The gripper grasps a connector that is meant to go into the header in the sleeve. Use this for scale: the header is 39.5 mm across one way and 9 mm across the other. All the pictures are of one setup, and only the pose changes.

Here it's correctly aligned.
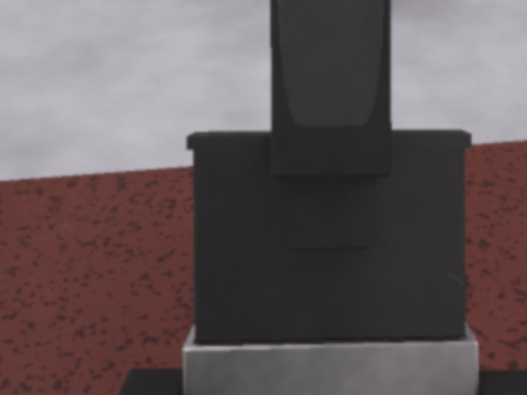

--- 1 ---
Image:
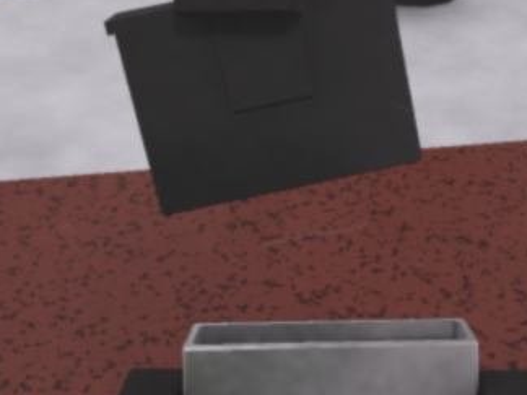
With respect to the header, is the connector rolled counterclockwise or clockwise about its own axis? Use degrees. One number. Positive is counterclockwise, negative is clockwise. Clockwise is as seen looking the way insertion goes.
1
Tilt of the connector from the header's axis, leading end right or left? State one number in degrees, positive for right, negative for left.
11
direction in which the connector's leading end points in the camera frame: [0.19, 0.96, 0.22]

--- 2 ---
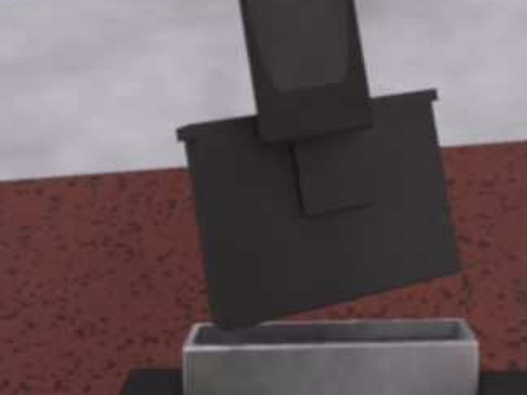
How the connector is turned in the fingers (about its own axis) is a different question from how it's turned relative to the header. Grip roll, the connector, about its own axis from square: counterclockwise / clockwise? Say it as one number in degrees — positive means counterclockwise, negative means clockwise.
20
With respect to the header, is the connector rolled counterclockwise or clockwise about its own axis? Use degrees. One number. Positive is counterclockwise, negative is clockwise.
22
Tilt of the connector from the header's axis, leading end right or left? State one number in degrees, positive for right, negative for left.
9
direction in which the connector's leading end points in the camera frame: [0.16, 0.98, -0.08]

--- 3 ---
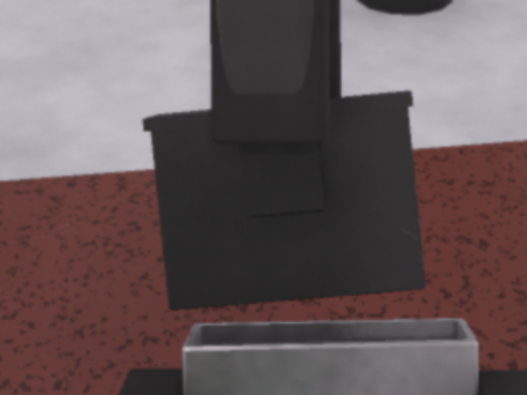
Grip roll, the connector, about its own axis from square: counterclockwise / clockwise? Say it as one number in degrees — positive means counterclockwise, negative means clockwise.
2
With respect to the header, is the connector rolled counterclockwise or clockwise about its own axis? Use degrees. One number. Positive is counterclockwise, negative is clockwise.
-5
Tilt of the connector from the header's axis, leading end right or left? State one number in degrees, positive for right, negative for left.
5
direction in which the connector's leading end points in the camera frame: [0.10, 1.00, 0.02]

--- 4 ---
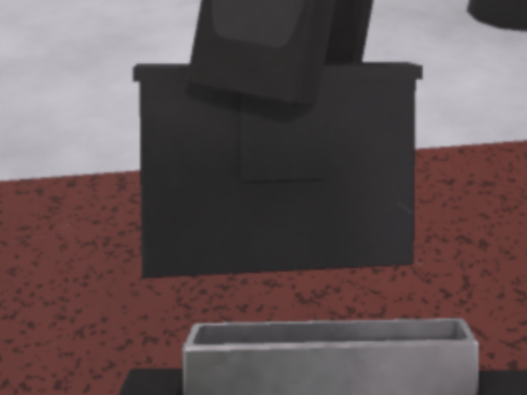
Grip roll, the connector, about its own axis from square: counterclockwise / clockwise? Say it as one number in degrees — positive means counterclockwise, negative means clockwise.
23
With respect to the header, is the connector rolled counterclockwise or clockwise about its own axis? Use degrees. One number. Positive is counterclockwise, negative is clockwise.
8
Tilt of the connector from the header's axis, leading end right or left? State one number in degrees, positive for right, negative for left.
0
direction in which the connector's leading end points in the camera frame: [-0.01, 1.00, 0.07]

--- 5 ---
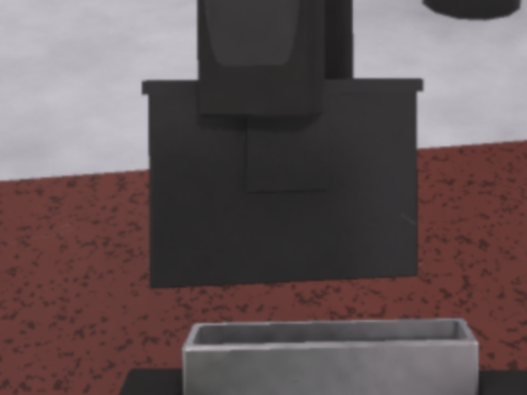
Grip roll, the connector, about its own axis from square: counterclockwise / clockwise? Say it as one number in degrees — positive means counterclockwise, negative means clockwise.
19
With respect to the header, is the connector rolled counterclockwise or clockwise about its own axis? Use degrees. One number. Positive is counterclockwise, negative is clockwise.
7
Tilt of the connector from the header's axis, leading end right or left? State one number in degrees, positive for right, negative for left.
0
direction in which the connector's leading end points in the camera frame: [0.01, 1.00, 0.01]

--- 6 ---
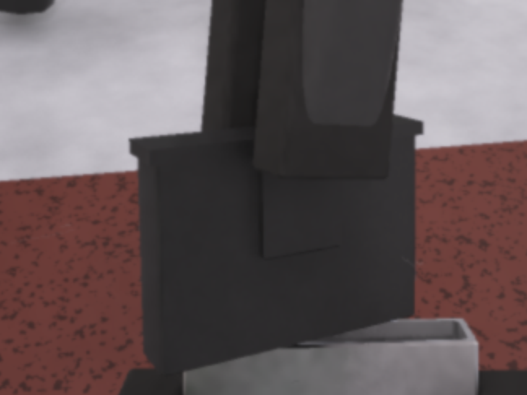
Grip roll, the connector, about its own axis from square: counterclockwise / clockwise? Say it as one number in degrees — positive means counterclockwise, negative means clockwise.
0
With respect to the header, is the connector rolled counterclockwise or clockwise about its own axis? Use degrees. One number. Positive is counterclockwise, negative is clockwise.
28
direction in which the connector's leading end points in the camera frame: [0.00, 0.99, 0.11]

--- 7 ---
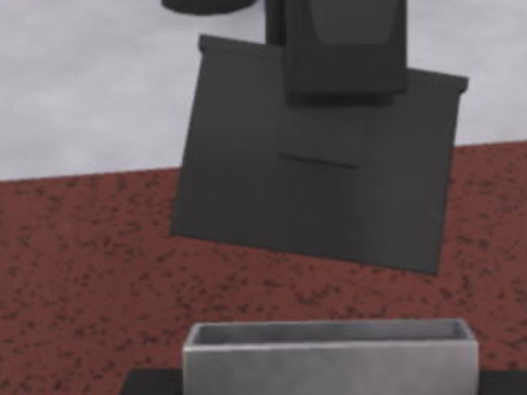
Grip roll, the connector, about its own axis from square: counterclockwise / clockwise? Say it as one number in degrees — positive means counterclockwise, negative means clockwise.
-11
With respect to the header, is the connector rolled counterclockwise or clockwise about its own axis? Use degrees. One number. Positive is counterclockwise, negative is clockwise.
1
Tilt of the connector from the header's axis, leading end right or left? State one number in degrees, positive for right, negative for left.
-9
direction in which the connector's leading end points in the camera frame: [-0.15, 0.97, -0.19]
